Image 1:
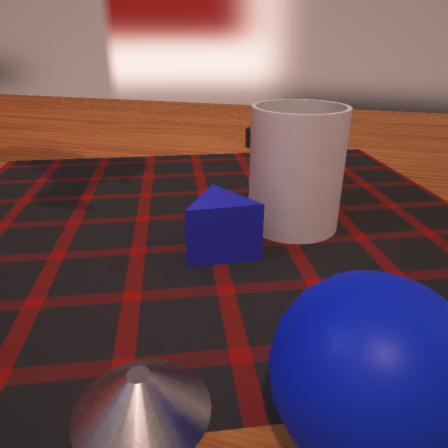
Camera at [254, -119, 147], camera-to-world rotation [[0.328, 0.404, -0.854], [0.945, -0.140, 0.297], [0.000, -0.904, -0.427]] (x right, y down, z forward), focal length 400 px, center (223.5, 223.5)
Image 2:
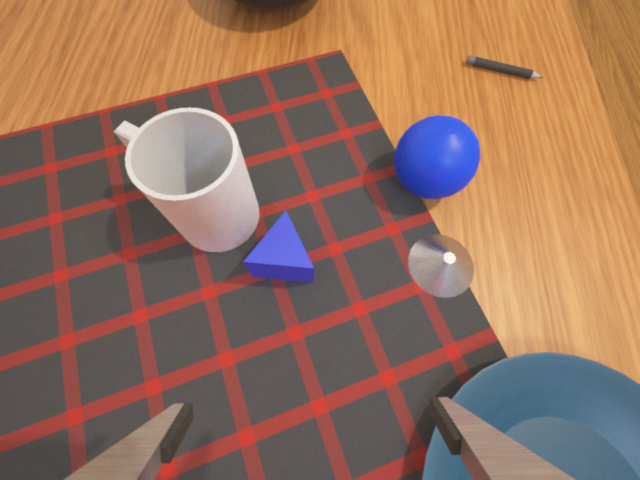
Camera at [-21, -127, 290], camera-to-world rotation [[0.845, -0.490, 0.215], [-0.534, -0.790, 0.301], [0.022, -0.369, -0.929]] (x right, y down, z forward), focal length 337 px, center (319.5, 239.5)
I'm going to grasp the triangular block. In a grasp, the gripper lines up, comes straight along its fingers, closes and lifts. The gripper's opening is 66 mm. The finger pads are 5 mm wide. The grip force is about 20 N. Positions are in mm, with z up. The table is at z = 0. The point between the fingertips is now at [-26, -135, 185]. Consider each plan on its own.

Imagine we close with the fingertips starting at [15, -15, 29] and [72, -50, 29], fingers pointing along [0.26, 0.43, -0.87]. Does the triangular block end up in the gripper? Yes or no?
No

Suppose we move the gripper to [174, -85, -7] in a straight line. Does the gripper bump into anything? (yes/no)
yes
